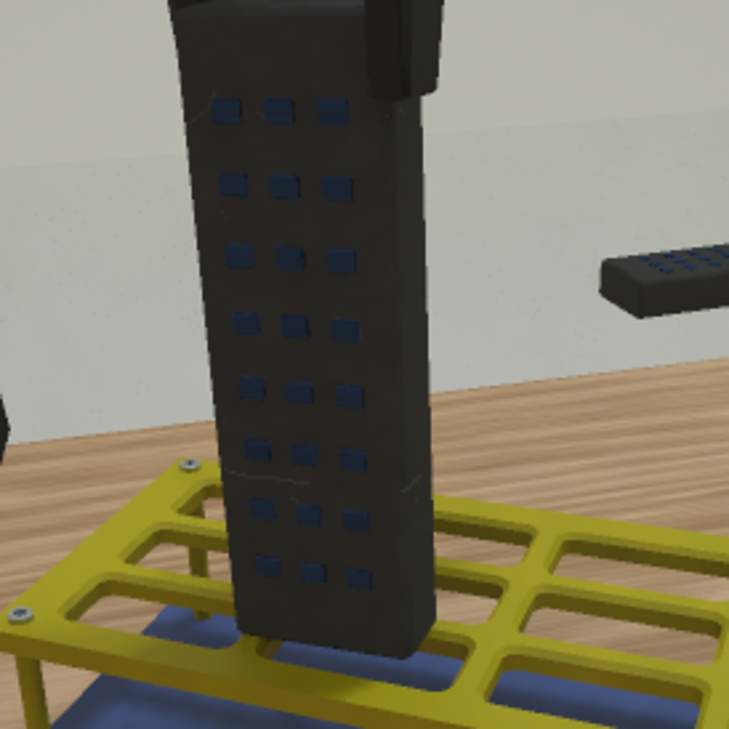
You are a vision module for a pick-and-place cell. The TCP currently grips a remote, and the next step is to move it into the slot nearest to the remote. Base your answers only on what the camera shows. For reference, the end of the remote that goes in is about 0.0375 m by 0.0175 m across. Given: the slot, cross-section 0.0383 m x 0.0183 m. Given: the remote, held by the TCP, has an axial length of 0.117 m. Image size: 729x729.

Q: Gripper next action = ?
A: Shift the remote 5.6 mm right and 6.0 mm toward the camera. Then push it straight in.
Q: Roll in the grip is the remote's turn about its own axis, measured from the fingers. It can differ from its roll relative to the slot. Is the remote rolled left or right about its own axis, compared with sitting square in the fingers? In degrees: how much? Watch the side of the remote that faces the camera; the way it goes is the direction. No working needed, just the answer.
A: right, 24 degrees
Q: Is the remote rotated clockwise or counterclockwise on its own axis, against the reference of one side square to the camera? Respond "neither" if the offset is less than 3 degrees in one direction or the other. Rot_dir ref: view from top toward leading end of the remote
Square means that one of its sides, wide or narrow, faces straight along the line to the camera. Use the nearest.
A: clockwise
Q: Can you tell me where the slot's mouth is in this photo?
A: (365, 646)
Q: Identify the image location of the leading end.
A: (336, 627)
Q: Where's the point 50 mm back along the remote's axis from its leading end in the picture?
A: (320, 391)
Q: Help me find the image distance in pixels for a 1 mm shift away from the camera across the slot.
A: 2.8
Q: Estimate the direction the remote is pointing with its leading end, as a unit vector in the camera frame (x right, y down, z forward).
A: [0.05, 0.89, 0.44]
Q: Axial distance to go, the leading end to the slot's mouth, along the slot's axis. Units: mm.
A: 0.9 mm
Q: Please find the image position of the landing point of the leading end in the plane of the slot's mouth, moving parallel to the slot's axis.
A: (336, 631)
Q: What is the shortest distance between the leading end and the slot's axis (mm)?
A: 8.2 mm
